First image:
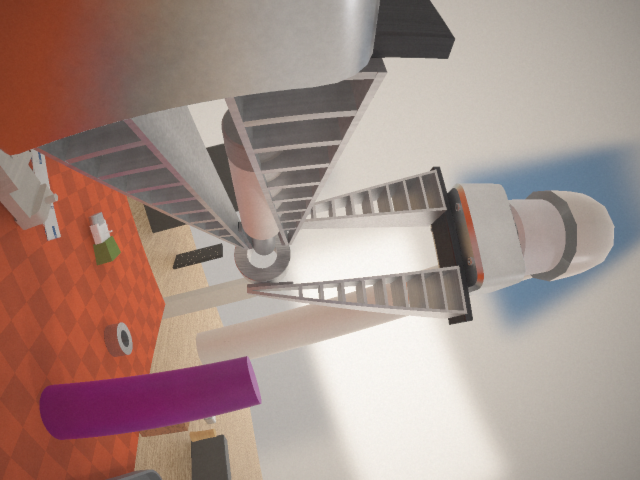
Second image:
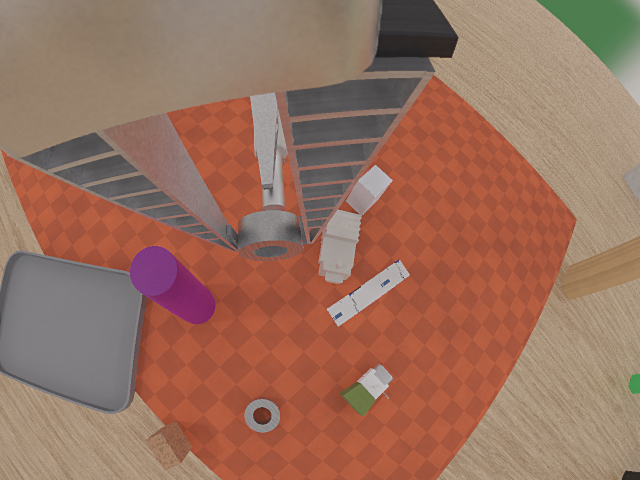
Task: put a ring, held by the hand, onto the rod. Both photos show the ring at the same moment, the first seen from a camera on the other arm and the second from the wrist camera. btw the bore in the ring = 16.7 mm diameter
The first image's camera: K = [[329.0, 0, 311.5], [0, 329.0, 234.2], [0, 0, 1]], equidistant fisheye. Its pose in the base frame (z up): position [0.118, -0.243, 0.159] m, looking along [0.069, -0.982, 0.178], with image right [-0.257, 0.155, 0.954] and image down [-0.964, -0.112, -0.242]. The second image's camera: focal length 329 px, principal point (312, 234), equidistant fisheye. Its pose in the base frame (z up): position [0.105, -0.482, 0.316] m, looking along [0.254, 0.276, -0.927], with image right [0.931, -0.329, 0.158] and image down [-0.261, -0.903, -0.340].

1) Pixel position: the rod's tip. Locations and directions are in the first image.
(264, 244)
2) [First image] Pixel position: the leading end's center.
(262, 253)
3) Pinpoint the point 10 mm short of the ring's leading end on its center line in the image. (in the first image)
(263, 258)
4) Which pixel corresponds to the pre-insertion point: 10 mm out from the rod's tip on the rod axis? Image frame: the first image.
(264, 250)
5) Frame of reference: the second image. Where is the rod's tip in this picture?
(273, 209)
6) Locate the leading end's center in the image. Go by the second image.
(269, 223)
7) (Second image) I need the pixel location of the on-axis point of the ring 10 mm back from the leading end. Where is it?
(270, 242)
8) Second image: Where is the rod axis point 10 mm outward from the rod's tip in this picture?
(274, 227)
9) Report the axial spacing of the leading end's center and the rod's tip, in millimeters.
7
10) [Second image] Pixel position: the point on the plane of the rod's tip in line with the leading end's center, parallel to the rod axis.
(268, 210)
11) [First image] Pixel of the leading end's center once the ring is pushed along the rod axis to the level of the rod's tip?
(261, 249)
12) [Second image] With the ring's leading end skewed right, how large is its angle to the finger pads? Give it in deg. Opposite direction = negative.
0.0
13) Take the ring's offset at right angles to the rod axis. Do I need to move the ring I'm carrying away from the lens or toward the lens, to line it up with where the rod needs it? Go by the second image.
I need to move it toward the lens.
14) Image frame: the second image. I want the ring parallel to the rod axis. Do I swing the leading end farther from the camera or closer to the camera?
Closer
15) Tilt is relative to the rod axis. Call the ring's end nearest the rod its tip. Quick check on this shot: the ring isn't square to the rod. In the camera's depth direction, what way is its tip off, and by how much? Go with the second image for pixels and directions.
Away from the camera, 2.9°
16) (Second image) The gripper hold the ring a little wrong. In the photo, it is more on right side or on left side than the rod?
Left side
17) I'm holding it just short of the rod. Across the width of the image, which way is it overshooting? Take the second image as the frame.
To the left.
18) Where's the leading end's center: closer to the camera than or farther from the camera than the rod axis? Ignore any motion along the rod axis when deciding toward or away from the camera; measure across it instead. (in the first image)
Closer
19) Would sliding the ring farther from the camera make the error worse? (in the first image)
No
